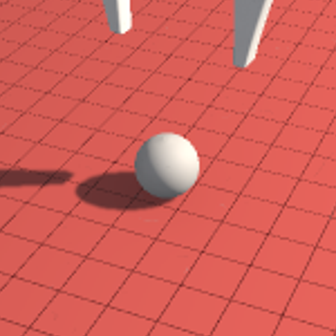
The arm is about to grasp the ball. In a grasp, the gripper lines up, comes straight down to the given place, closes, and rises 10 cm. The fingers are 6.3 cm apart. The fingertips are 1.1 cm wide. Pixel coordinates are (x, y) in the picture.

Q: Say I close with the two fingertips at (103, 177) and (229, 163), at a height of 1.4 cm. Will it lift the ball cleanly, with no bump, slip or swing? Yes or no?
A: Yes
